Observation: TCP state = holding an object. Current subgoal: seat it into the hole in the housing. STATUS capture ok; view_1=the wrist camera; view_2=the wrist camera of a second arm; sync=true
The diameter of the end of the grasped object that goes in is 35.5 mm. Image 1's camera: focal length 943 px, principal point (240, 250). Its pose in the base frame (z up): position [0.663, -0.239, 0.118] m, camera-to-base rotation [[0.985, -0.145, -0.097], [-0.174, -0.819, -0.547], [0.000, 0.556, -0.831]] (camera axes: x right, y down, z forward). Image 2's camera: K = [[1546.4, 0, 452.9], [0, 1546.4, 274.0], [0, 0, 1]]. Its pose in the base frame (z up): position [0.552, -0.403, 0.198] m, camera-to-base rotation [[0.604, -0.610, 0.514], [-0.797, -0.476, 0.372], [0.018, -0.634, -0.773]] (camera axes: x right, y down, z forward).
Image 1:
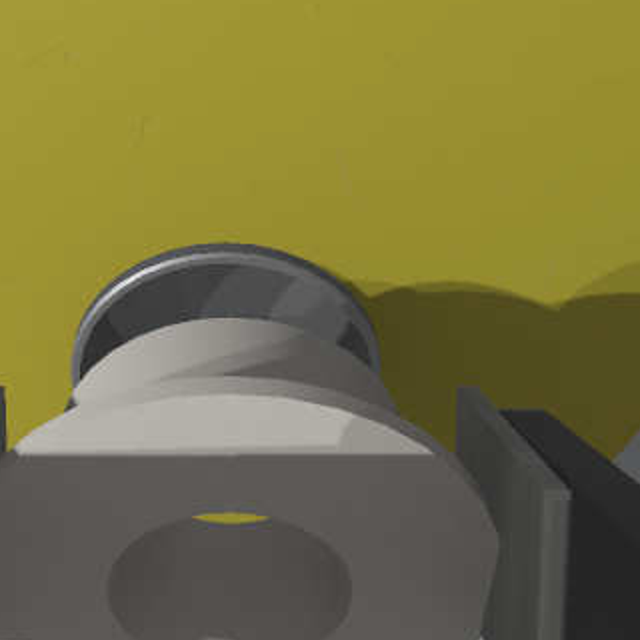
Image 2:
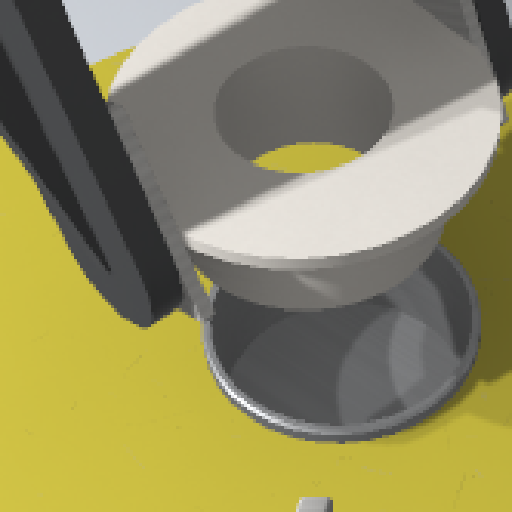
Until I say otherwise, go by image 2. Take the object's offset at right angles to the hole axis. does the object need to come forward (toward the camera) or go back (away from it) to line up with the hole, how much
forward, 5.3 mm
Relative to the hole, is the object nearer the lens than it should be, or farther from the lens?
Farther
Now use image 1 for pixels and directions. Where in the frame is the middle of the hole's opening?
(226, 383)
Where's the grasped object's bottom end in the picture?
(231, 452)
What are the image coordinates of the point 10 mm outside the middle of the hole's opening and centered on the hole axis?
(225, 442)
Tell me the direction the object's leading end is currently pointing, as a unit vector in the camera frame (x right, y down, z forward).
[0.00, -0.56, 0.83]
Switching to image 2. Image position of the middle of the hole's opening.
(341, 316)
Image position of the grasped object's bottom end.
(311, 202)
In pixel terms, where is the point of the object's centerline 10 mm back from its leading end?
(307, 149)
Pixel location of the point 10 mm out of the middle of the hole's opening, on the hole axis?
(338, 269)
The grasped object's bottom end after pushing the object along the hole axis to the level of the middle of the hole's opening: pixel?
(318, 287)
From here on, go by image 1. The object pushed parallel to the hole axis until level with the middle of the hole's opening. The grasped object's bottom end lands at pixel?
(232, 344)
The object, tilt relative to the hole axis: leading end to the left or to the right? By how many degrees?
0 deg
